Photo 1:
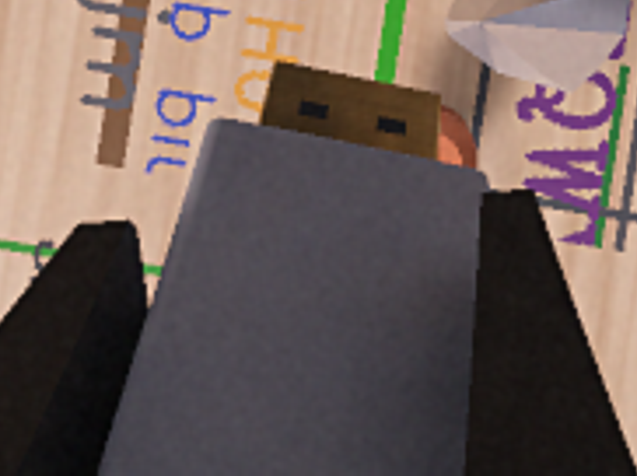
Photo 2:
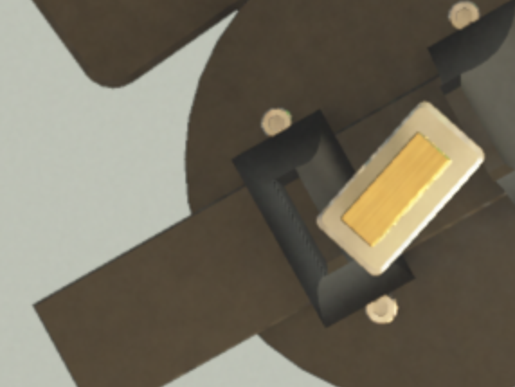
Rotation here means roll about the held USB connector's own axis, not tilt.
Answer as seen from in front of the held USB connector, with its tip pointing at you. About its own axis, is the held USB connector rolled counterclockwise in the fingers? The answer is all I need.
Yes
